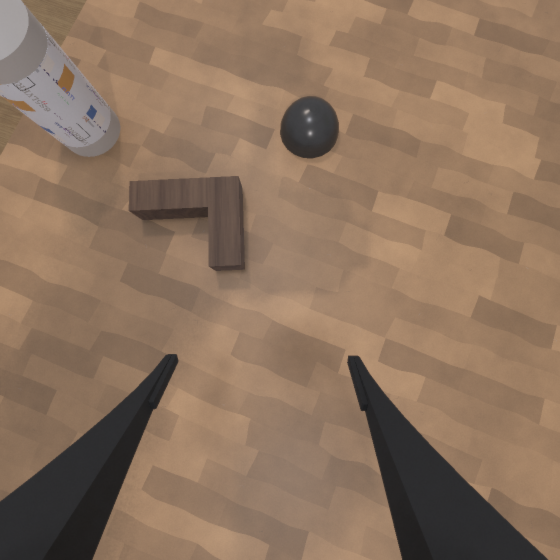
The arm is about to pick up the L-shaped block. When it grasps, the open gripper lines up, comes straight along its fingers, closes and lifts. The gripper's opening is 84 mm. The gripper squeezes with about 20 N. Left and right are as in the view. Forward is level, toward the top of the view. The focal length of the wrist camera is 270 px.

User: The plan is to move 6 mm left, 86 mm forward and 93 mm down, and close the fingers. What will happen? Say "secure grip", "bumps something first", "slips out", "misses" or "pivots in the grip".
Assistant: bumps something first

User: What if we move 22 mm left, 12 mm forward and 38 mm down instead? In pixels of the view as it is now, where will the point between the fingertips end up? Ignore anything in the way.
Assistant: (232, 329)

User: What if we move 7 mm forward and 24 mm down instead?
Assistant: (265, 339)

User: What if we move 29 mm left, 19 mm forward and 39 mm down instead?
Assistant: (222, 317)

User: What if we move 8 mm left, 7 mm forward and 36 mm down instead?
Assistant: (253, 336)

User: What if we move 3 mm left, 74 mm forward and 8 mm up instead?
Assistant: (256, 209)

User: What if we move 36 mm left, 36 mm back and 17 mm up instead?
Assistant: (172, 453)

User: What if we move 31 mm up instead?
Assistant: (256, 370)

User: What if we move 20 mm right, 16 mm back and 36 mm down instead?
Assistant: (299, 374)
